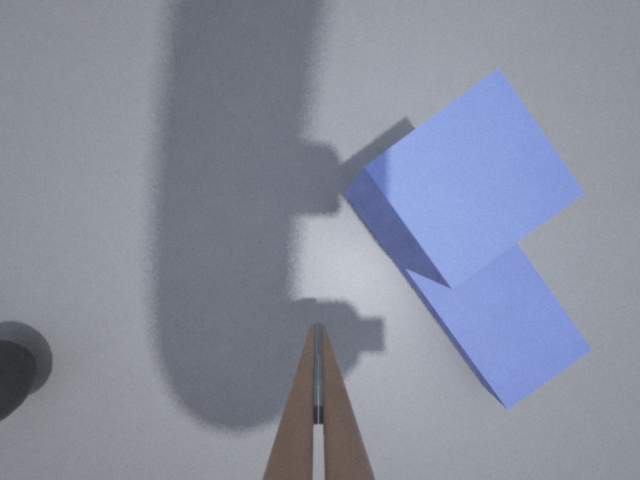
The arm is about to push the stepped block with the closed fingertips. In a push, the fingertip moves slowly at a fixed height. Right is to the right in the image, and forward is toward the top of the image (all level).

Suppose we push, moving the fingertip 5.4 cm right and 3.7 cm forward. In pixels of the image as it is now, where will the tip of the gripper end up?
(445, 242)

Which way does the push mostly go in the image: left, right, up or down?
right

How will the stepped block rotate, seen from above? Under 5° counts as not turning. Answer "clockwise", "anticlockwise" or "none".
none

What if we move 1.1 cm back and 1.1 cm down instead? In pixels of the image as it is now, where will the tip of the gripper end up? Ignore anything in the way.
(317, 345)
